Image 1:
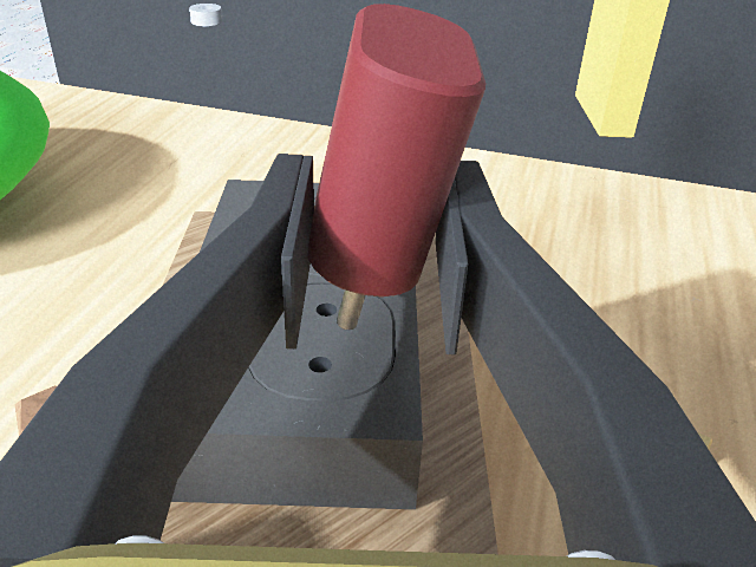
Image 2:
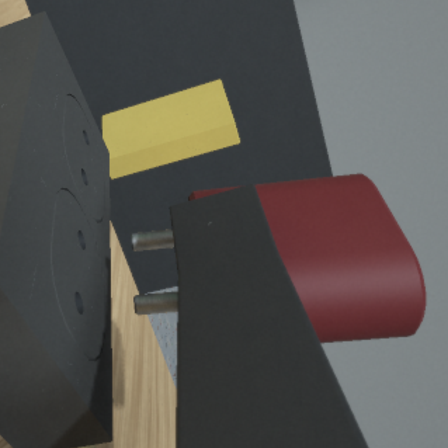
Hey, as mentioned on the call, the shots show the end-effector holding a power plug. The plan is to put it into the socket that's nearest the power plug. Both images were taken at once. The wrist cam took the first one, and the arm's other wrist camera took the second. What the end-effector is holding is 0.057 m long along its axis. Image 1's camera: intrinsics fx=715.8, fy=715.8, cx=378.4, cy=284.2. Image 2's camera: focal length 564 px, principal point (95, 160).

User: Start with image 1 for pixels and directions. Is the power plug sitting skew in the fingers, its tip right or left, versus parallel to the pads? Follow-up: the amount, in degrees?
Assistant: left, 11.9°

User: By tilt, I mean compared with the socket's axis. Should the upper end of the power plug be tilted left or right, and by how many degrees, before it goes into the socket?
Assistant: Left, 11.9 degrees

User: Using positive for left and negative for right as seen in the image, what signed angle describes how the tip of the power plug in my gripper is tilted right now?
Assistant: 11.9°

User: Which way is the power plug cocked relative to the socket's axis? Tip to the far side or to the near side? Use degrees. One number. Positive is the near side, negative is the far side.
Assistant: -1.0

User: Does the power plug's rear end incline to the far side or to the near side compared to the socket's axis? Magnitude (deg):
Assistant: near side, 1.0°

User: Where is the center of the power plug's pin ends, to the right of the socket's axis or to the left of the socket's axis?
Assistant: right

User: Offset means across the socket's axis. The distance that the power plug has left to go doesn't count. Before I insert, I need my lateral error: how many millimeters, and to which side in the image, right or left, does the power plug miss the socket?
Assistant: 5.5 mm, right
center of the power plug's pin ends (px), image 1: (348, 296)
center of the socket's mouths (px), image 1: (323, 335)
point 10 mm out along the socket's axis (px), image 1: (322, 300)
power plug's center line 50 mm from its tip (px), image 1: (409, 78)
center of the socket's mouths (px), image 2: (80, 269)
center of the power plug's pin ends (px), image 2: (132, 272)
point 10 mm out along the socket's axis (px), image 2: (121, 259)
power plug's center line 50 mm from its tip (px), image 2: (354, 251)
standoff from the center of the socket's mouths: 10.9 mm
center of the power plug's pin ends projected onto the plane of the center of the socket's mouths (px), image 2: (89, 282)
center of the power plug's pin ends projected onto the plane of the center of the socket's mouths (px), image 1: (347, 335)

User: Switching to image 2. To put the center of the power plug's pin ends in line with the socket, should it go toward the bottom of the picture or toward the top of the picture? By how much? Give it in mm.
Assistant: up, 3.3 mm

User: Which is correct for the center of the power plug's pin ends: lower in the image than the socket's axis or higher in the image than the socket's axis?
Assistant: lower
